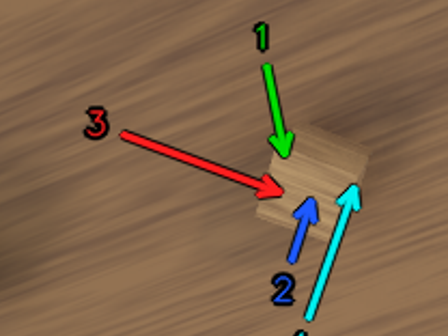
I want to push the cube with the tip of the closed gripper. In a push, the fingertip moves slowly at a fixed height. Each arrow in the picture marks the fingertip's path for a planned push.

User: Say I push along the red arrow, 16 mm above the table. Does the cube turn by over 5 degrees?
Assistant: Yes.
